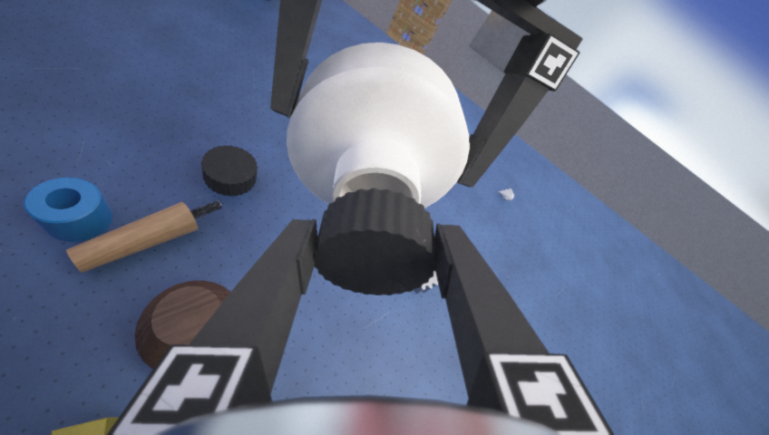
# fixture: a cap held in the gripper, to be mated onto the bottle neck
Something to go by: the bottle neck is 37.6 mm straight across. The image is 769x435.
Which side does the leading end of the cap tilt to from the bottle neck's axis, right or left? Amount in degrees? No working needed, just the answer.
Right, 2°
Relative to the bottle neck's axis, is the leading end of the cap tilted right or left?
Right
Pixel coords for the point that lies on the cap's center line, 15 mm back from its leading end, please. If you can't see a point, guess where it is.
(374, 260)
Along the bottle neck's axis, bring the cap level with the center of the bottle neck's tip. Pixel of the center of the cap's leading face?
(378, 204)
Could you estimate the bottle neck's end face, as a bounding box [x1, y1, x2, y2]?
[333, 167, 419, 227]
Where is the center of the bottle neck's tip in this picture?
(376, 200)
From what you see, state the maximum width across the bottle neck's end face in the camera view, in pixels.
86 px
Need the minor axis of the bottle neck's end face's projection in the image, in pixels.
59 px
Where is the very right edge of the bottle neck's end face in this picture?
(418, 202)
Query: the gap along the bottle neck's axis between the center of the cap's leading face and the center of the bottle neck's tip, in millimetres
13.2 mm
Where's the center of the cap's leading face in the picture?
(377, 228)
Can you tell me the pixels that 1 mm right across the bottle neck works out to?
2.4
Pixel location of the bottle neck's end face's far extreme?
(375, 227)
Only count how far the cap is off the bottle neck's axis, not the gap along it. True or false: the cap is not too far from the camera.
False
